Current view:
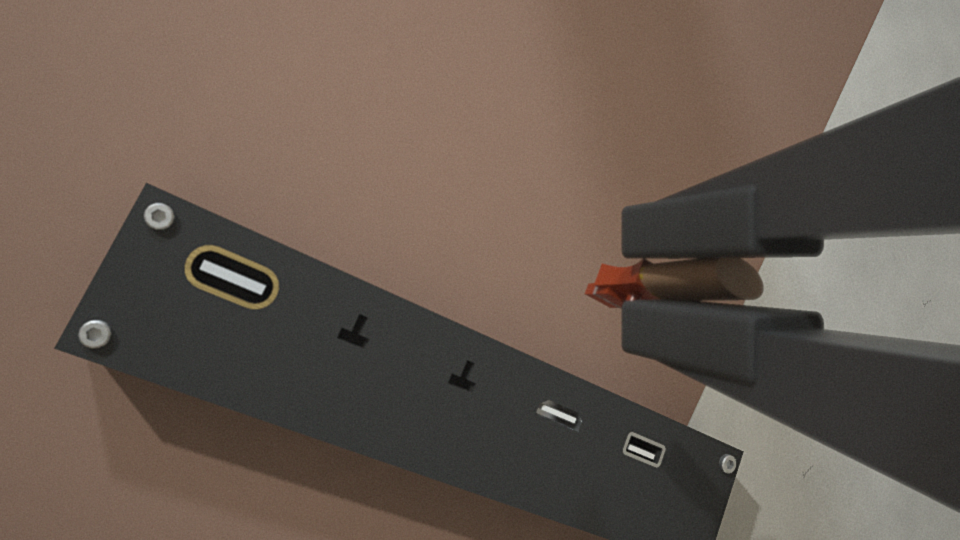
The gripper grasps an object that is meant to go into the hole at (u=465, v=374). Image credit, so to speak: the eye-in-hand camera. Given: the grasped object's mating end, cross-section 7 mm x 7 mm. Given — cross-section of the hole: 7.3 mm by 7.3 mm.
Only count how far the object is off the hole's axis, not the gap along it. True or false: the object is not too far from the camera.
False
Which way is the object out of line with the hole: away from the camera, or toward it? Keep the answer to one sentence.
It is out of line away from the camera.
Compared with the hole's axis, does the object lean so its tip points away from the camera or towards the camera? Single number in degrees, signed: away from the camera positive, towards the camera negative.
-0.6
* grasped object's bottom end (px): (602, 286)
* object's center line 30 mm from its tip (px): (709, 279)
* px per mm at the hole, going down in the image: 4.0
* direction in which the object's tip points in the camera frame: [-0.37, 0.07, 0.93]
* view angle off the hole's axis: 21.4°
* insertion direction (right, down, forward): [-0.35, 0.03, 0.94]
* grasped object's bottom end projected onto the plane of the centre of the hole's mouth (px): (533, 284)
